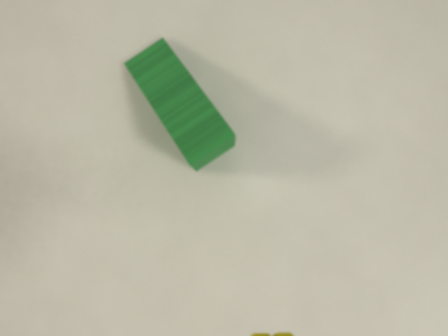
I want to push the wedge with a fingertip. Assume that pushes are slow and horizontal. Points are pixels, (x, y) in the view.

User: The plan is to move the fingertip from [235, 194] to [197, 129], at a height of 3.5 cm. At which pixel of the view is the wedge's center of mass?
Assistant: [188, 116]

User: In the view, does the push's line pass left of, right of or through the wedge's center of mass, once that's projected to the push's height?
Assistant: Through it

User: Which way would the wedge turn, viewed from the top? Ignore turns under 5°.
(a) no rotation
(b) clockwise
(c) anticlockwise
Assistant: a
